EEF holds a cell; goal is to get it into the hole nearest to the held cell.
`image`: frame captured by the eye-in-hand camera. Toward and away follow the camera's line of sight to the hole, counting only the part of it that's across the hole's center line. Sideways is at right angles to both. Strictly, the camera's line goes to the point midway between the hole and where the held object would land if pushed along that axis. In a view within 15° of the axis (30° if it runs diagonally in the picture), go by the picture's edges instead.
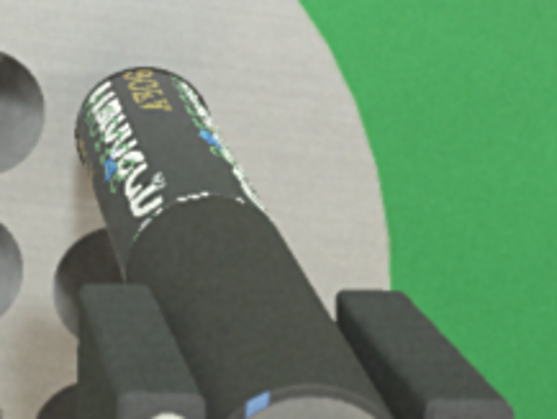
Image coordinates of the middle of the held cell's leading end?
(142, 132)

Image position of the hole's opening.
(143, 132)

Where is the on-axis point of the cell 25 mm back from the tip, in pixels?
(187, 229)

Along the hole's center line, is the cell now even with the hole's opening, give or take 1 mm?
yes

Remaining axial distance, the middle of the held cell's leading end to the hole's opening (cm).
0.02 cm
